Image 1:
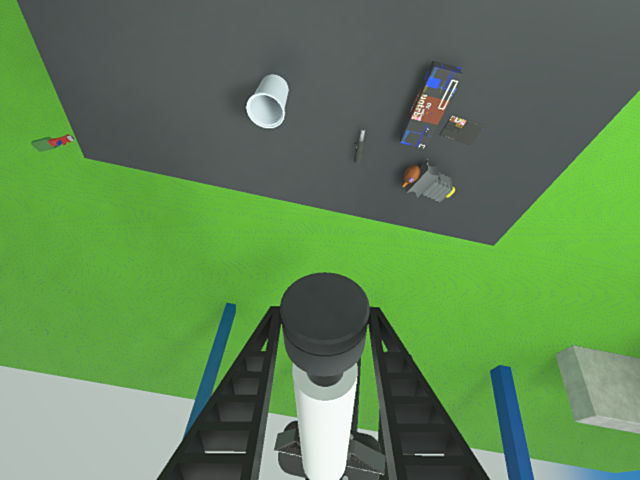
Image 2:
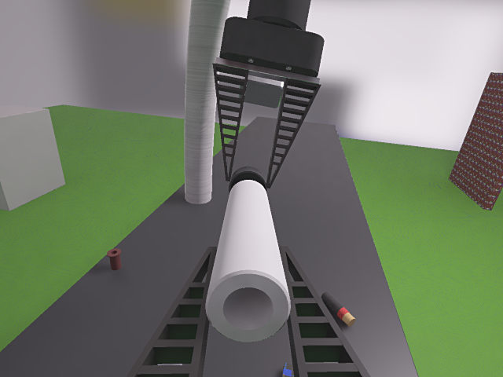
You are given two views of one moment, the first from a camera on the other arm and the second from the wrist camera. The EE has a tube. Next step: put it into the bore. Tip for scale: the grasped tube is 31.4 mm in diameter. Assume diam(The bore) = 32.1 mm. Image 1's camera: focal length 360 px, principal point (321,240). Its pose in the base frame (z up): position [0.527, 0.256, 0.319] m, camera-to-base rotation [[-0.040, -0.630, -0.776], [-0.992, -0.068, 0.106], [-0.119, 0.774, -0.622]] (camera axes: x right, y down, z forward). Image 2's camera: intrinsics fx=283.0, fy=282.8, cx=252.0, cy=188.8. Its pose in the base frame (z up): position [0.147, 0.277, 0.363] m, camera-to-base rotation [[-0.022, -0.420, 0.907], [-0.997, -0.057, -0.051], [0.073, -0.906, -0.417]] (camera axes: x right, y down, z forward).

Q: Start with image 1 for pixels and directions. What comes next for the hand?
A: It's lined up and straight, so slide it straight in.
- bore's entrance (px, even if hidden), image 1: (324,338)
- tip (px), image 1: (325,368)
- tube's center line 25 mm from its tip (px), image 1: (324,392)
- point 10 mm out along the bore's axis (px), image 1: (324,350)
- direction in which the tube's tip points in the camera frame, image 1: [0.00, -0.74, -0.67]
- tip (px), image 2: (248,198)
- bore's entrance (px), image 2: (247,189)
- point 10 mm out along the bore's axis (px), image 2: (247,193)
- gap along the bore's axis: 25.7 mm
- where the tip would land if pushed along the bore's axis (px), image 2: (248,189)
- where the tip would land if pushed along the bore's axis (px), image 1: (325,338)
